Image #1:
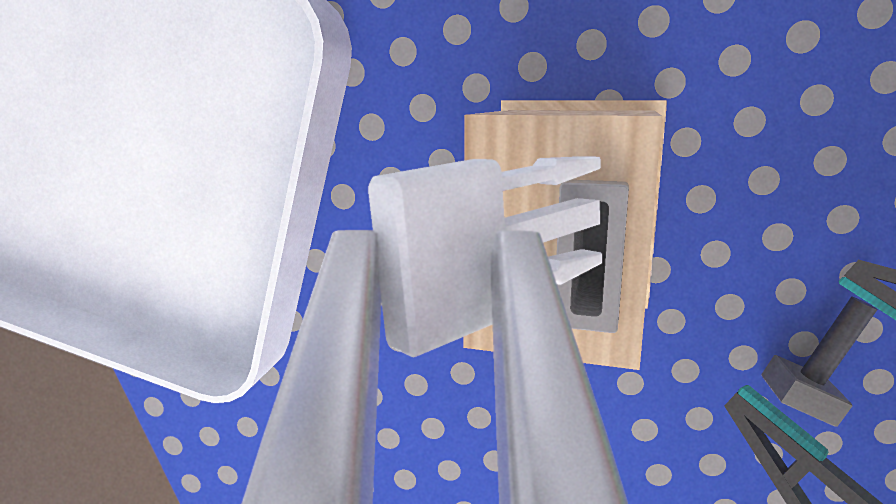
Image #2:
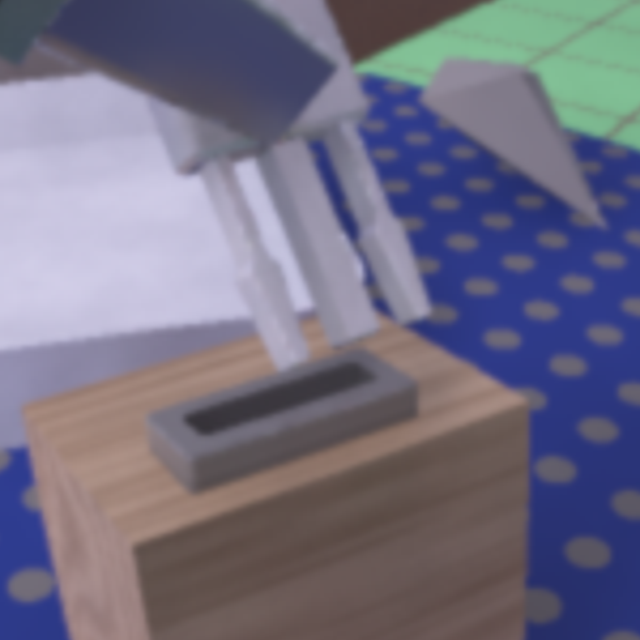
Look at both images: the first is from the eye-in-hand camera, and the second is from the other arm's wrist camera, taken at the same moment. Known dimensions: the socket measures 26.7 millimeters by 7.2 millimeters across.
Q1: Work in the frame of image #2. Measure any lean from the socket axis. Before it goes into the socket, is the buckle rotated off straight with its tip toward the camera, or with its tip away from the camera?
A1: It's rotated with its tip toward the camera.
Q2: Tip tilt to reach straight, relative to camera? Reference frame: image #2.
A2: 28° away from the camera.
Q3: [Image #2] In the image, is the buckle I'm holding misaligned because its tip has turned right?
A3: Yes
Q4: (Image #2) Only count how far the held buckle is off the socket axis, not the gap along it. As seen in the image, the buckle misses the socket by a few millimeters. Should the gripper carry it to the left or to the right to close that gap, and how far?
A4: To the left, 10 mm
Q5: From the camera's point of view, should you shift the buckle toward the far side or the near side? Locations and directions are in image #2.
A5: The near side
